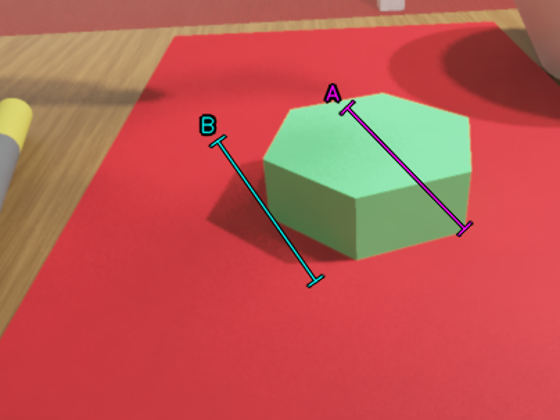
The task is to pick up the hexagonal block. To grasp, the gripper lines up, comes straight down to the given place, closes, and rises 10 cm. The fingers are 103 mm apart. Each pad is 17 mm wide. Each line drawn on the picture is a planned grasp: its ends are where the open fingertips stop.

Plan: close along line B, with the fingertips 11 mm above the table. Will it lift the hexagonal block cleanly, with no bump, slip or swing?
No
